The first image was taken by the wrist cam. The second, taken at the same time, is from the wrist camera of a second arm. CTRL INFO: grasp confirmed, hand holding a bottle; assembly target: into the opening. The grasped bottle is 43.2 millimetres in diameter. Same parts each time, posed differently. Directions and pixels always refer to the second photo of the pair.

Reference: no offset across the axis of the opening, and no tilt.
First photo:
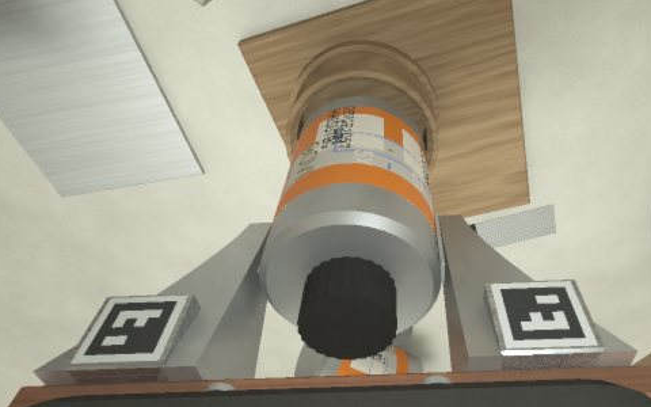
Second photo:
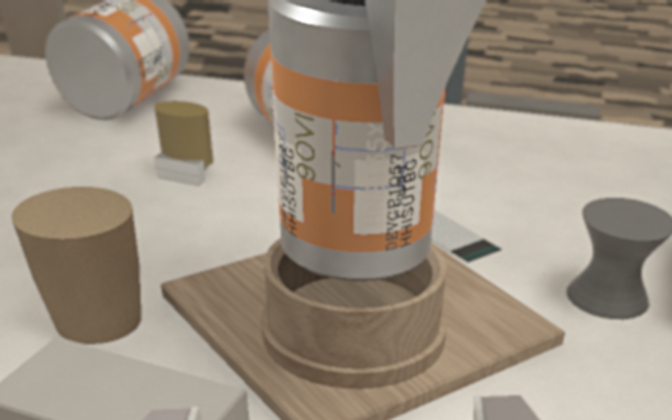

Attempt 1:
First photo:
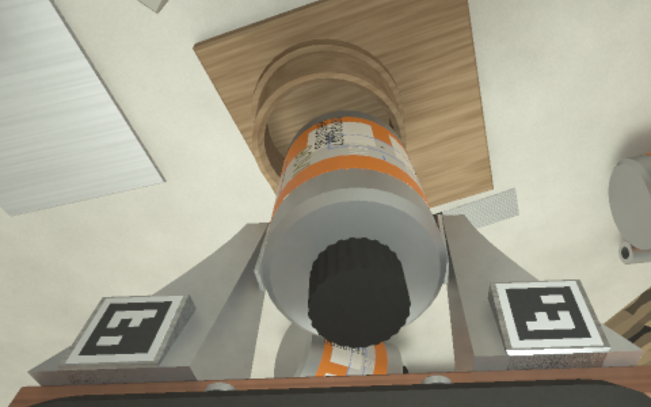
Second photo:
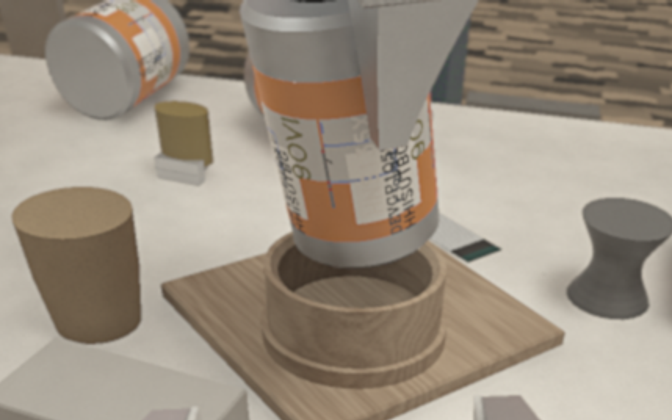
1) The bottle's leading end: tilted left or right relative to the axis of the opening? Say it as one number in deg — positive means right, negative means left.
10

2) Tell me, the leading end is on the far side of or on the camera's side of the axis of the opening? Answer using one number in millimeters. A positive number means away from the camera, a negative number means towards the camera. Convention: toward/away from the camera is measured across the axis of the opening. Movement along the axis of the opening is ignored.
6
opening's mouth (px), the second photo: (355, 262)
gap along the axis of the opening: 7 mm

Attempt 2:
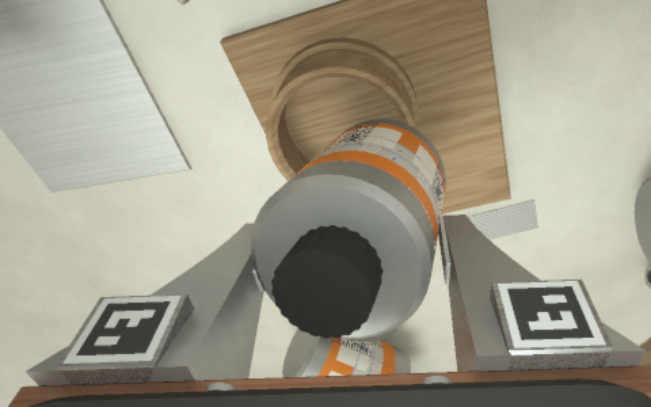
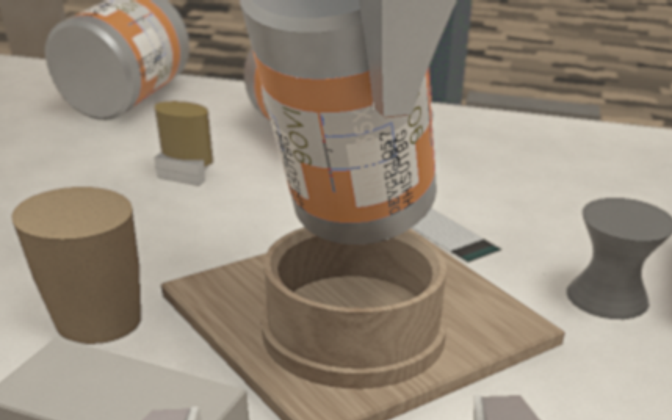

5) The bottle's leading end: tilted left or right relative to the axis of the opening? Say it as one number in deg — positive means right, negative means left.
9

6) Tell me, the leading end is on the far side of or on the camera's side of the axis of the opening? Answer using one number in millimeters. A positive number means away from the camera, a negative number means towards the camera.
17
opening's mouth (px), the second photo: (355, 262)
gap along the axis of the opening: 11 mm
